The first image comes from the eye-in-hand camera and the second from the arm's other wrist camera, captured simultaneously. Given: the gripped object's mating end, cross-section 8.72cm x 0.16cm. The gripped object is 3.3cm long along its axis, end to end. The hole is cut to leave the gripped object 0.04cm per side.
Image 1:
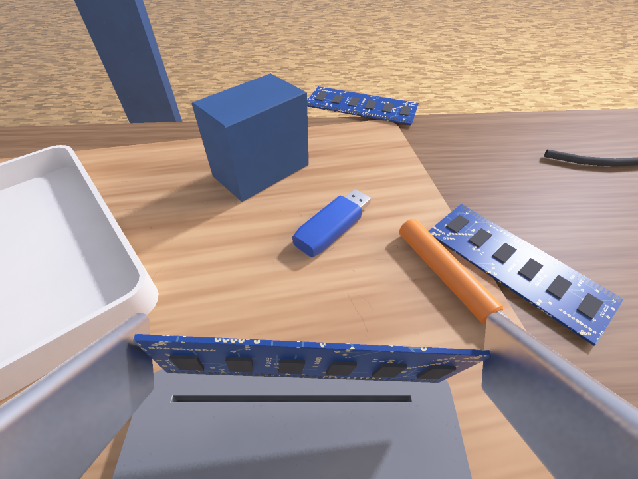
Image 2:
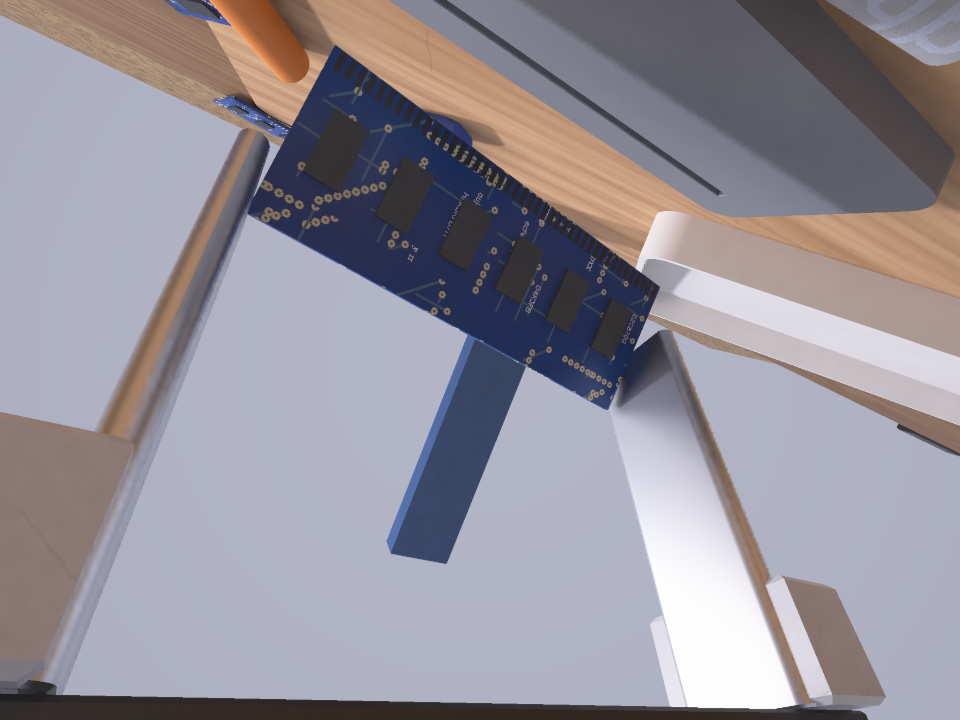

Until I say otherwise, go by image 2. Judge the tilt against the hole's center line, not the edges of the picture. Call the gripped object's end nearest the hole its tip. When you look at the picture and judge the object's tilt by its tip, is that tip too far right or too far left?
The tip is too far right.
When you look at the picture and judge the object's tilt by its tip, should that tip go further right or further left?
The tip should go further left.
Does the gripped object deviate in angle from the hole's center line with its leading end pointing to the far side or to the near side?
far side
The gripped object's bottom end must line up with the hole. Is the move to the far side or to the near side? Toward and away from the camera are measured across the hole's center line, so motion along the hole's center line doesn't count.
far side
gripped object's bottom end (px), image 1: (308, 375)
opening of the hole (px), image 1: (291, 398)
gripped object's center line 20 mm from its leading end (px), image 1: (315, 359)
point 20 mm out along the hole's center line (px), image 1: (287, 379)
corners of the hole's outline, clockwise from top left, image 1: (176, 395), (406, 395), (407, 402), (174, 402)
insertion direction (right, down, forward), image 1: [0.00, 0.66, 0.76]
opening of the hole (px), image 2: (589, 103)
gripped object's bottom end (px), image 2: (524, 187)
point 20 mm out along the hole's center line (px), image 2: (554, 193)
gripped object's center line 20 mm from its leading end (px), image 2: (485, 270)
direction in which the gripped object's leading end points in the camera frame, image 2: [0.41, -0.90, 0.11]
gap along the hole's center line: 22 mm
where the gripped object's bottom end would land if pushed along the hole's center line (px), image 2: (563, 87)
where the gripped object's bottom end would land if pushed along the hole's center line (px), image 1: (309, 396)
